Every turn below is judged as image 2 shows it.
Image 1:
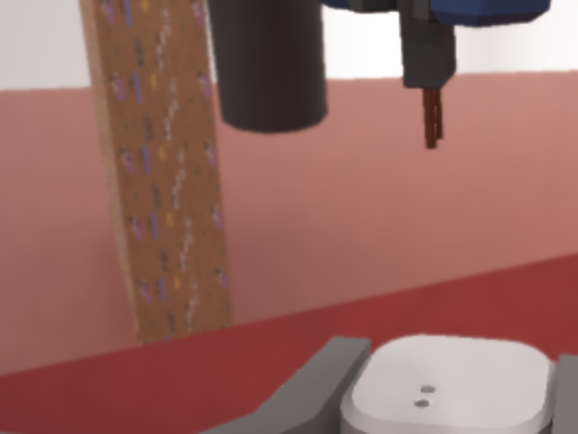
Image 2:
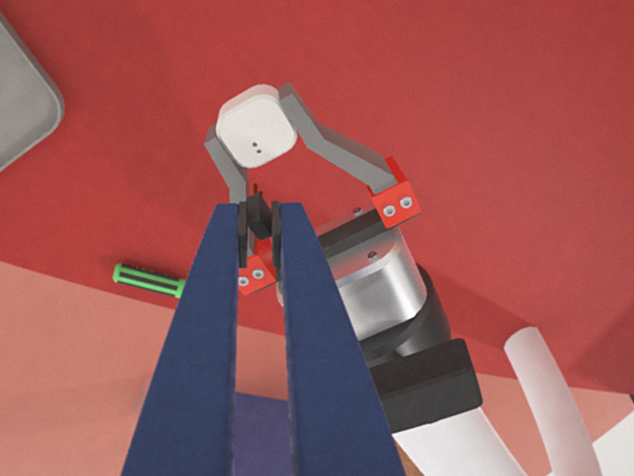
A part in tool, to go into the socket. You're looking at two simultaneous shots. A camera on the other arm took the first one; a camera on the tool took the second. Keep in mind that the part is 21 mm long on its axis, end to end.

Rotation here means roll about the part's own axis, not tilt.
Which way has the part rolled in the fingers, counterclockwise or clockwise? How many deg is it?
29° counterclockwise
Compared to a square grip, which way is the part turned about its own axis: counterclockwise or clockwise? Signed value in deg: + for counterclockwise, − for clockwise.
29
